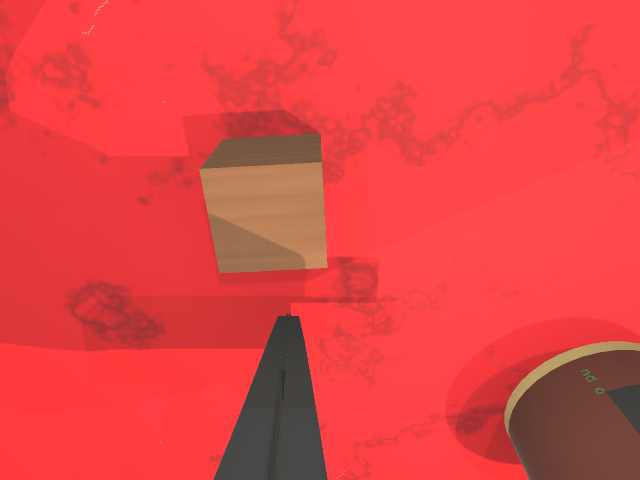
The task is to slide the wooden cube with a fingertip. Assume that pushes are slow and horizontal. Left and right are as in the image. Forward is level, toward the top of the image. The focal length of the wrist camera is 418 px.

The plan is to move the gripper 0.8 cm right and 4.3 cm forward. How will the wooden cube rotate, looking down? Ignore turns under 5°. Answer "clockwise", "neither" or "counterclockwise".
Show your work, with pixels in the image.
The push goes from (289, 329) to (311, 221).
In the image, it goes mostly up.
The center of mass is at (272, 199). Projected to the push's height, it's at (274, 192).
The push's line passes right of the center of mass.
Pushing up, right of the center of mass, turns it counterclockwise.
Answer: counterclockwise

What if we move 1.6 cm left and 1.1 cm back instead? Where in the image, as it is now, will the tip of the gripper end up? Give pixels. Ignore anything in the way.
(248, 353)

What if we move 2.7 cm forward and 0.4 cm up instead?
(285, 273)
